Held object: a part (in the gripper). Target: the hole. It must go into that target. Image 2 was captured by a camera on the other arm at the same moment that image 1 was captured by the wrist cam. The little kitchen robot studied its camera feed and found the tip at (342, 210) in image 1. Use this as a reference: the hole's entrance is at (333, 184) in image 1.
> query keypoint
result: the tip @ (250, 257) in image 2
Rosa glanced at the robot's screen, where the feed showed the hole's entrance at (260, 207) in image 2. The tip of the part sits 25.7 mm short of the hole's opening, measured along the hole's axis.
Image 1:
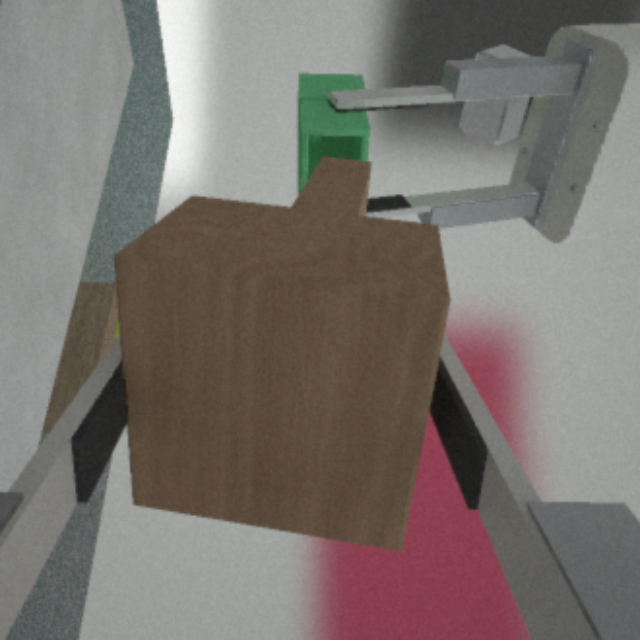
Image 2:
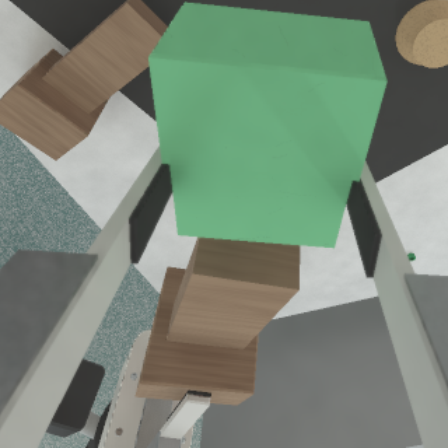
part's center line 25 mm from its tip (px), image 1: (335, 230)
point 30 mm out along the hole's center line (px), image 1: (335, 221)
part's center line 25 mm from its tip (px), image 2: (235, 281)
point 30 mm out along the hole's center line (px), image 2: (256, 257)
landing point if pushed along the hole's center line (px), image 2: (252, 213)
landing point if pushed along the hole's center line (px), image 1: (339, 179)
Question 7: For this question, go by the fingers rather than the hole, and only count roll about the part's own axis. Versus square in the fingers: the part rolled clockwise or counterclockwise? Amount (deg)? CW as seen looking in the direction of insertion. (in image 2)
1.1° clockwise
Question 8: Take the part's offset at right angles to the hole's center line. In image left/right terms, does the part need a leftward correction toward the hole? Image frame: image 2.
No
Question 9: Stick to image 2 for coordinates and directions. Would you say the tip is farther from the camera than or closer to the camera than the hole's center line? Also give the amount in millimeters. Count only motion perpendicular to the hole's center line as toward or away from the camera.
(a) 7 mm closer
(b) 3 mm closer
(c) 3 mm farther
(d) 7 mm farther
b
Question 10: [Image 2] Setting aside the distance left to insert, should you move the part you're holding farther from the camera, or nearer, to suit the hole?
Farther
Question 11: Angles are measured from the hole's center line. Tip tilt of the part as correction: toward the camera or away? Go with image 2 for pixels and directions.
As correction, the tip should be tilted 10.1° away from the camera.
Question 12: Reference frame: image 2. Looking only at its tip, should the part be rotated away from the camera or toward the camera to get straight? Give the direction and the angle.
Away from the camera, 10.1°
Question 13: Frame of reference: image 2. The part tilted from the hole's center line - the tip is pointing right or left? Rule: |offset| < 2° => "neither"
right
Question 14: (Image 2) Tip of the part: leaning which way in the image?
Right
